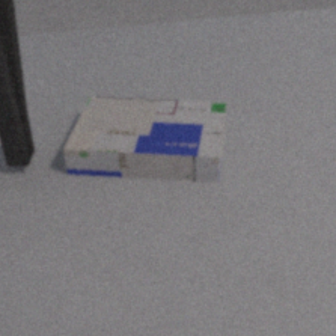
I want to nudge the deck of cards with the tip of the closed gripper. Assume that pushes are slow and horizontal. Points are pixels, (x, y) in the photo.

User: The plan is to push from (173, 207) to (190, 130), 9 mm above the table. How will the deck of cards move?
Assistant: It slides, and turns counterclockwise by about 40° (seen from above).
